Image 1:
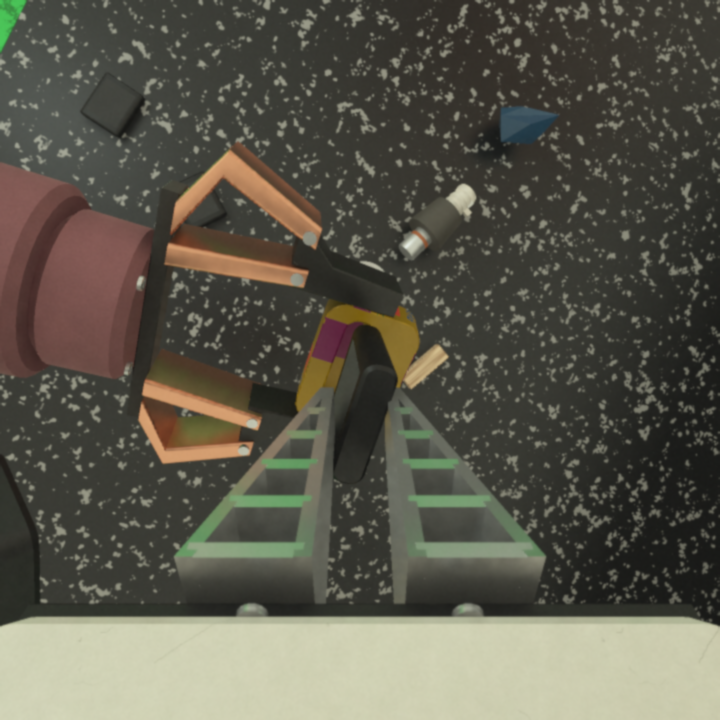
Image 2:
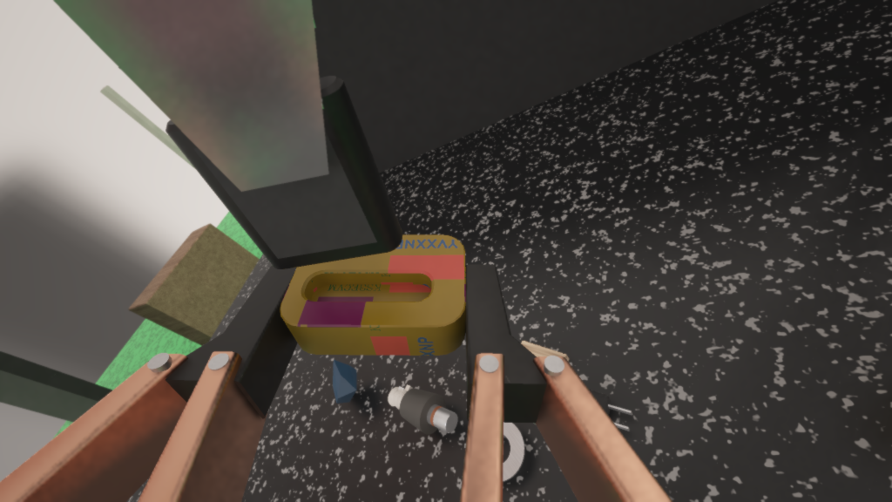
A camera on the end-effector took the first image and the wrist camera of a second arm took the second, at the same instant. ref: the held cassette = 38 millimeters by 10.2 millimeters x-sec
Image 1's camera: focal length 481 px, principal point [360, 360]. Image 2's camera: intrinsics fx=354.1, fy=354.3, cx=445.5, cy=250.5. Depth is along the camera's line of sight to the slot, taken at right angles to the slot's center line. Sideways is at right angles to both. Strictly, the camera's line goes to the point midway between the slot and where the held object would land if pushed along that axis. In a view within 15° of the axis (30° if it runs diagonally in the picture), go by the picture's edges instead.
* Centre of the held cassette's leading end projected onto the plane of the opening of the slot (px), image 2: [349, 282]
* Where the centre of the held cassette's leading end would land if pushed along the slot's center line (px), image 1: [354, 355]
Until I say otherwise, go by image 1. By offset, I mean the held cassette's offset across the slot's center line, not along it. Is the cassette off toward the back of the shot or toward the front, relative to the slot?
Toward the front
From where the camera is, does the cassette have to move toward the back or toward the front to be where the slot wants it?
back
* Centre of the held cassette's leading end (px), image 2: [338, 250]
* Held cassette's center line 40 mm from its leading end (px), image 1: [362, 424]
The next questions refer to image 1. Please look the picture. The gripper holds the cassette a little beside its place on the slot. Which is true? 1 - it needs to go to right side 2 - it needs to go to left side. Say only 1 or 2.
2
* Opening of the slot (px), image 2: [367, 285]
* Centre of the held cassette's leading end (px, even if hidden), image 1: [354, 373]
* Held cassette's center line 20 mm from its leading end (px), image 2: [304, 192]
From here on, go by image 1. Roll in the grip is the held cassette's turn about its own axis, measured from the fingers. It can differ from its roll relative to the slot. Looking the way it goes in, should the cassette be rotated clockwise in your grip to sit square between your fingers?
No
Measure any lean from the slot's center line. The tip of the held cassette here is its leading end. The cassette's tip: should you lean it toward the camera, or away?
toward
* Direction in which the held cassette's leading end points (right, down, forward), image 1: [-0.07, -0.34, 0.94]
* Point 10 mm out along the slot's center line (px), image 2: [361, 262]
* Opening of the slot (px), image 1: [347, 366]
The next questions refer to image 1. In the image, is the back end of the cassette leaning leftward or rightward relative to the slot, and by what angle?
Rightward, 4°
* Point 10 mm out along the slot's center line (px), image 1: [346, 379]
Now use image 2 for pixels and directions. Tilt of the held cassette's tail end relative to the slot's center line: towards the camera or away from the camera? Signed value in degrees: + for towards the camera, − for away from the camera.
-5
